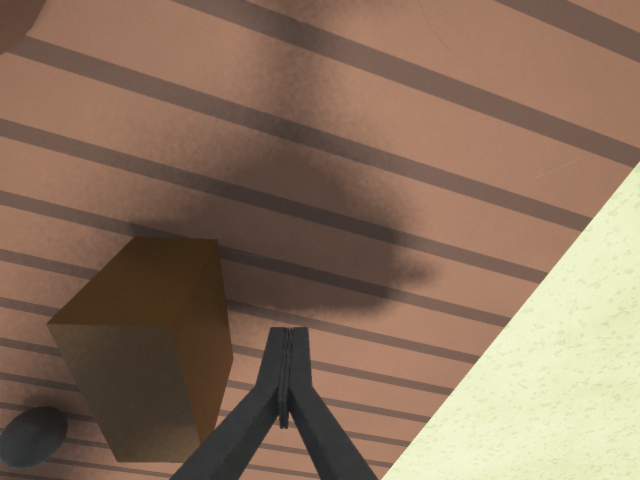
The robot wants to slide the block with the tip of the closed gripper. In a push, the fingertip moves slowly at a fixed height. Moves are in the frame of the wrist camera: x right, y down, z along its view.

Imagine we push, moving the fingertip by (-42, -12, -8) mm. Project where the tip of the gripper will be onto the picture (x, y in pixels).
(184, 316)

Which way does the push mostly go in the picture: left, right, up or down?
left

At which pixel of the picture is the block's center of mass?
(169, 347)

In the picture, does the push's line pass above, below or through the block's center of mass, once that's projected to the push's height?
Above it

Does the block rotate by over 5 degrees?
Yes.

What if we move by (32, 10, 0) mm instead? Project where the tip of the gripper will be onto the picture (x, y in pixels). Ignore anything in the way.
(363, 364)

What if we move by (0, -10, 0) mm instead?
(289, 317)
